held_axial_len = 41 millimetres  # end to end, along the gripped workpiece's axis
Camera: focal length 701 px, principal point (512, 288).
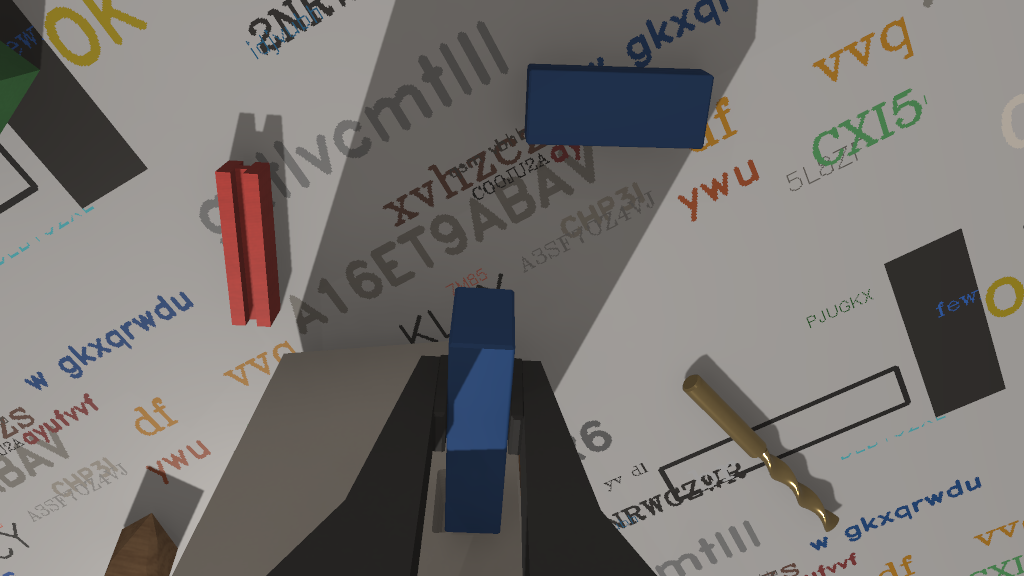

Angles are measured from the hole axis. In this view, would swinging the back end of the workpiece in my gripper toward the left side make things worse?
No
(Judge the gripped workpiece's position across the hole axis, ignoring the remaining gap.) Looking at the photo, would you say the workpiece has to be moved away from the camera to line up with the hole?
Yes
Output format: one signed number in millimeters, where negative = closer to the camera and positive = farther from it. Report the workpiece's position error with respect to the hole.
-2.3
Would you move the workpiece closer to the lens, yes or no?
No
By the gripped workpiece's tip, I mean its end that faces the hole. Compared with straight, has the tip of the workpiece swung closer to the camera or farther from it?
farther
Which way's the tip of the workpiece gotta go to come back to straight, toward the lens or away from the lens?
Toward
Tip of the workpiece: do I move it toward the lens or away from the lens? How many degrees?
Toward the lens, 7°
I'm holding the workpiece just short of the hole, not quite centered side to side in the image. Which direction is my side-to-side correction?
Leftward.
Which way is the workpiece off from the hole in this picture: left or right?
right
